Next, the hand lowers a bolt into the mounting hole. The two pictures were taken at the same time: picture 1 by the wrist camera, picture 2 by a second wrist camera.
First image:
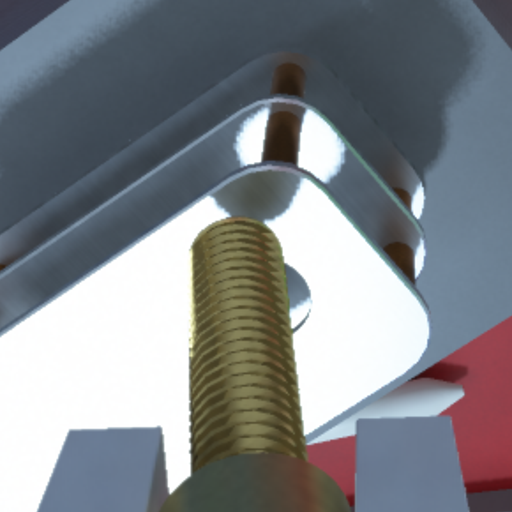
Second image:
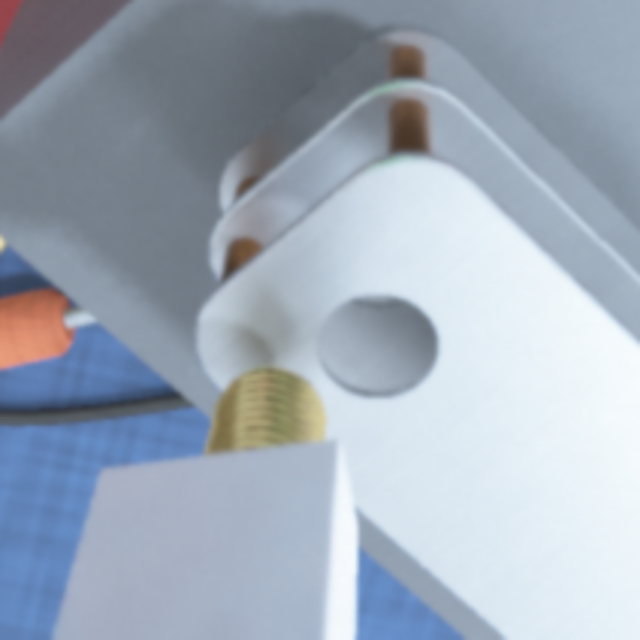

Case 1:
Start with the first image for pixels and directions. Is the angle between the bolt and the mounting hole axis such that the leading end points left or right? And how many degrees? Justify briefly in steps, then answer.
Leading end at [235, 255]
30 mm back along its center line: [245, 417]
If it were straight, that would be at [210, 420]
The difference has a component of 34.4 px right
At about 9.7 px/mm, that's 34.4 / 9.7 = 3.5 mm
Its rear end leans asin(3.5 / 30) = 7° that way, so its leading end points left
=> 7° left
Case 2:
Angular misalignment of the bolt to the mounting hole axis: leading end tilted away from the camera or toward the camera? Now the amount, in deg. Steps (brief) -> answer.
If it were straight, the bolt would be seen about 34° from end-on
It's seen about 33° from end-on
Its rear end leans 34 - 33 = 1° toward the camera, so its leading end points away from the camera
=> 1° away
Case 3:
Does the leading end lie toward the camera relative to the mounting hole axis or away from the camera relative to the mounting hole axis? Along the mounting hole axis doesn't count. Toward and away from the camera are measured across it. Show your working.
The first image: leading end at [235, 255], mounting hole at [260, 300]
The second image: leading end at [271, 415], mounting hole at [378, 347]
Let g be the gap along the axis, d the offset away from the first image's camera, and s the offset to the right in the first image
s ≈ -3.9 mm
In the first image it looks -5.0 mm out along the axis: 0.58 g + 0.82 d + 0.01 s = -5.0
In the second image it looks -11.1 mm across the axis (right is positive): 1.0 d + 0.02 s = -11.1
Solving: g = 7.0 mm, d = -11.0 mm
=> Toward
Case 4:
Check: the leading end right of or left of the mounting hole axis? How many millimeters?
3.9 mm left
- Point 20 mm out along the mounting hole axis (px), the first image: [248, 402]
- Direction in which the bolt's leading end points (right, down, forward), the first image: [-0.14, -0.33, 0.93]
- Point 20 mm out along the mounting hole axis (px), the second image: [377, 463]
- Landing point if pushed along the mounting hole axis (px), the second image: [274, 375]
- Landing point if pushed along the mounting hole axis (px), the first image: [240, 223]
